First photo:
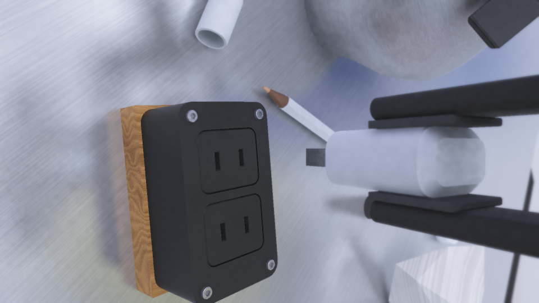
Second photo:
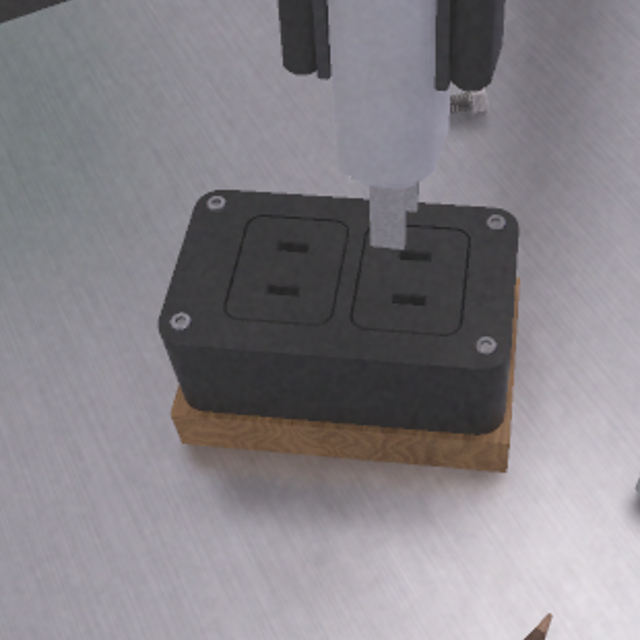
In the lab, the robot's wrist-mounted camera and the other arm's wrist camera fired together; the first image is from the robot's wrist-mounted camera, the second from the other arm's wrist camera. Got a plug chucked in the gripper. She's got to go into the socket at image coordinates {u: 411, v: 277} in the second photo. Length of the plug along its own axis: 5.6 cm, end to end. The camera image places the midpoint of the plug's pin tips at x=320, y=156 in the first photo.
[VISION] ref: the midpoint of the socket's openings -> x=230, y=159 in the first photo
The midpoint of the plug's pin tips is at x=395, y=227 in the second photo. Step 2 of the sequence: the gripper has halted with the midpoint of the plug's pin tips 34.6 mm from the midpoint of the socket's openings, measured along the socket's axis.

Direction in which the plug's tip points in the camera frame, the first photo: [-0.52, 0.00, 0.85]
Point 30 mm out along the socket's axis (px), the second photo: x=408, y=187
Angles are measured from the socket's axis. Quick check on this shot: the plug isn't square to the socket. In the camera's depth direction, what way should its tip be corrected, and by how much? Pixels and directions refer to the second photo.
Away from the camera, 14.2°
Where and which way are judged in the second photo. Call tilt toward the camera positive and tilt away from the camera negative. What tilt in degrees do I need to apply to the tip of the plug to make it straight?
-14.2°
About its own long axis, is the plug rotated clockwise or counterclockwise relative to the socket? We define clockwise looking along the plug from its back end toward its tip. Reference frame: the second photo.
Clockwise
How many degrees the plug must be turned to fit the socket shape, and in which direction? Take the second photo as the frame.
4.9° counterclockwise
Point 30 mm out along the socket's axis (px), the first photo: x=284, y=159
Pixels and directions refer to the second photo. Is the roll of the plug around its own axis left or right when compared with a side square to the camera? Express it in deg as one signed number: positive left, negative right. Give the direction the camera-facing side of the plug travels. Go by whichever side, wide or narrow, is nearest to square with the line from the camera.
12.5
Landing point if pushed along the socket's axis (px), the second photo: x=401, y=330
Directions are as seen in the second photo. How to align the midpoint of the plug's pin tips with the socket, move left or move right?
Right
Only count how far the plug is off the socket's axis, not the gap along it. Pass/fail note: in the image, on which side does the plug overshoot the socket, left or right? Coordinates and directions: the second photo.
Left
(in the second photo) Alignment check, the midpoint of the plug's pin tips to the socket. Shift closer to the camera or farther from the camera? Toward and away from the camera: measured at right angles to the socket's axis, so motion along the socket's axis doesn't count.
Farther
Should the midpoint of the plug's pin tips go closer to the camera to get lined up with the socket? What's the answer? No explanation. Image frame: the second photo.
No
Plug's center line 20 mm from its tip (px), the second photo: x=394, y=137
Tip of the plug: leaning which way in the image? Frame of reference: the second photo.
Left
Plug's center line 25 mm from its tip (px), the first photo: x=370, y=158
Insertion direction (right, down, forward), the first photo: [-0.72, 0.02, 0.70]
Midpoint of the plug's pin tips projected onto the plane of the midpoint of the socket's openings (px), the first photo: x=256, y=157
